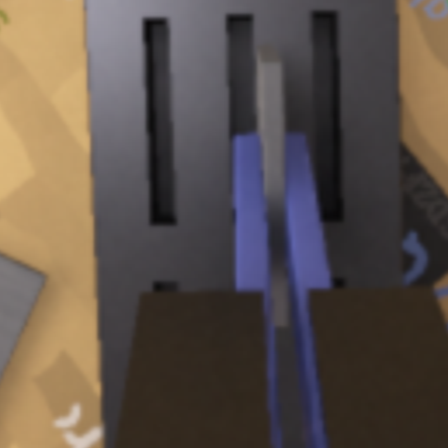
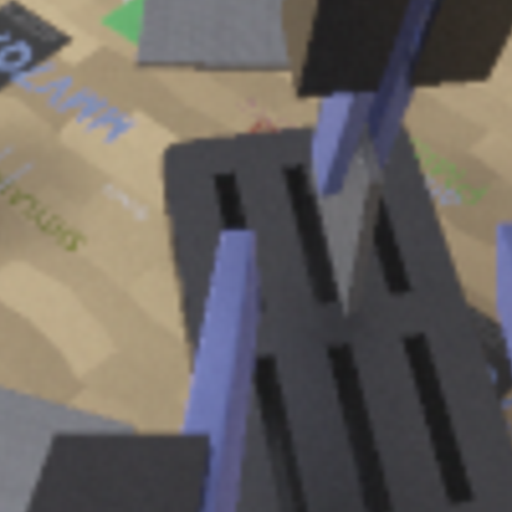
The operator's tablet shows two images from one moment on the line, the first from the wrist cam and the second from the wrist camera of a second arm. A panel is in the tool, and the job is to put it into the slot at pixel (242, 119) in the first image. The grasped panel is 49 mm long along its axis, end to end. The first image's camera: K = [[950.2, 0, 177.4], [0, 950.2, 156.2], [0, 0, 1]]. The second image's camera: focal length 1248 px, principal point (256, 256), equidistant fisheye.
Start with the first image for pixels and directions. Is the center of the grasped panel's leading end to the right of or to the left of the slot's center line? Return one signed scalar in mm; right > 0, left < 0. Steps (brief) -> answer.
Leading end at (266, 145), slot at (242, 119)
Gap along the axis ≈ 2.3 mm
Pushed straight in, it lands at (266, 144)
Its miss has a component of 23.7 px right
Scale that way ≈ 5.04 px/mm
Offset = 23.7 / 5.04 = 4.7 mm
So: 4.7
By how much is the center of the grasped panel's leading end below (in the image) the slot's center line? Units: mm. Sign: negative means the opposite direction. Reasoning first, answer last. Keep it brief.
Leading end at (266, 145), slot at (242, 119)
Gap along the axis ≈ 2.3 mm
Pushed straight in, it lands at (266, 144)
Its miss has a component of 24.7 px toward the bottom of the picture
Scale that way ≈ 5.02 px/mm
Offset = 24.7 / 5.02 = 4.9 mm
So: 4.9
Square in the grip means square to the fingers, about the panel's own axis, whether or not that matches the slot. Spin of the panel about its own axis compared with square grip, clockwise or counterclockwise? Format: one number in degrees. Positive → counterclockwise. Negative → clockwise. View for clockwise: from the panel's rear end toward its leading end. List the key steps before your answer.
Across its leading end, its midline runs from (258, 145) to (274, 145)
Square in the fingers, that would run from (258, 145) to (274, 145)
So it's rolled about 0°
So: 0
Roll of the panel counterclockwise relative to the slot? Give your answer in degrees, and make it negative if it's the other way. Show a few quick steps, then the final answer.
Across its leading end, its midline runs from (258, 145) to (274, 145)
Matched to the slot, that would run from (258, 145) to (274, 145)
So it's rolled about 0°
So: 0
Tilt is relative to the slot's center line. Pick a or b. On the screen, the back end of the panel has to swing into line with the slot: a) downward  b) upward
b
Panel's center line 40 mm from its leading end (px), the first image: (273, 186)
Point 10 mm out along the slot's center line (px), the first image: (242, 121)
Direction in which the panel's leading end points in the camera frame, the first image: [0.07, -0.17, 0.98]
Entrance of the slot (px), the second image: (309, 231)
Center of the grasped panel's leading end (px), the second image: (333, 239)
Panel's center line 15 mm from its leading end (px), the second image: (339, 200)
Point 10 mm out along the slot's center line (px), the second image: (311, 202)
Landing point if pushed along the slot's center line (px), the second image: (332, 245)
